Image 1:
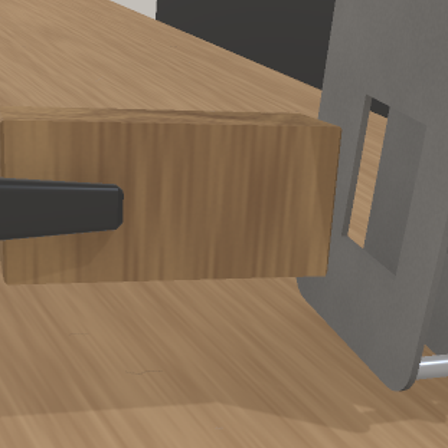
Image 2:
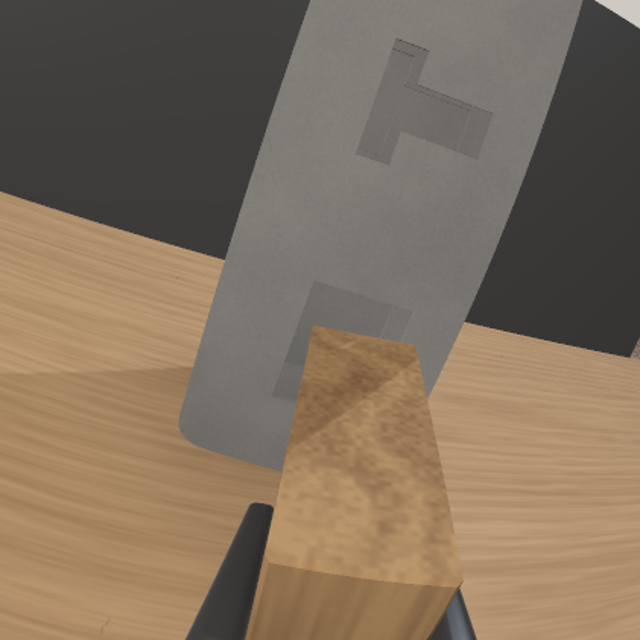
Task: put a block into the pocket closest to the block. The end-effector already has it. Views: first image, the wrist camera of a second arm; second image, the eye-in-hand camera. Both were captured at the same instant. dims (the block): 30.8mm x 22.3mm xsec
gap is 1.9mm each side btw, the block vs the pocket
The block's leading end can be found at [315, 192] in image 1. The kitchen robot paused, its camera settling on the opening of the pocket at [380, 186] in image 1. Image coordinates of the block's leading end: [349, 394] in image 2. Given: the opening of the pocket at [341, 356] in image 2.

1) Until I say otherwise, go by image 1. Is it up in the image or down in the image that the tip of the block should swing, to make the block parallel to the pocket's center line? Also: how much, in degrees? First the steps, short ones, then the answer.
Tip at [315, 192]
30 mm back along its center line: [179, 192]
If it were straight, that would be at [182, 195]
The difference has a component of 3.3 px up in the image
At about 4.92 px/mm, that's 3.3 / 4.92 = 0.7 mm
Its back end leans asin(0.7 / 30) = 1° that way, so its tip points down in the image
Final answer: up, 1°
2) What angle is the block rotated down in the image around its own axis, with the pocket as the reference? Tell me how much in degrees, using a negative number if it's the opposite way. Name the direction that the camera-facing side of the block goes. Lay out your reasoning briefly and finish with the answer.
Across its tip, its midline runs from [308, 258] to [321, 122]
Matched to the pocket, that would run from [305, 255] to [325, 124]
So it's rolled about 8° up in the image
Final answer: -8
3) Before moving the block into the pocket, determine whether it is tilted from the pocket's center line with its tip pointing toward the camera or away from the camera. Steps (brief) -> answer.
Tip at [315, 192]
30 mm back along its center line: [179, 192]
If it were straight, that would be at [182, 195]
The difference has a component of 2.9 px away from the camera
At about 1.48 px/mm, that's 2.9 / 1.48 = 2.0 mm
Its back end leans asin(2.0 / 30) = 4° that way, so its tip points toward the camera
Final answer: toward
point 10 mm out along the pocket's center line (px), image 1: [339, 187]
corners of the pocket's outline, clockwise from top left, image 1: [365, 94], [427, 125], [394, 281], [341, 236]
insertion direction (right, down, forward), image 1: [0.94, -0.07, 0.32]
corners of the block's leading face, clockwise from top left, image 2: [315, 327], [411, 345], [379, 453], [291, 437]
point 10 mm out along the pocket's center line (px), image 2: [342, 376]
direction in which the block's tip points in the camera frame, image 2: [0.08, -0.18, 0.98]
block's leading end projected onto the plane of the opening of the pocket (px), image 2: [346, 360]
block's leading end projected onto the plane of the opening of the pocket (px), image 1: [382, 190]
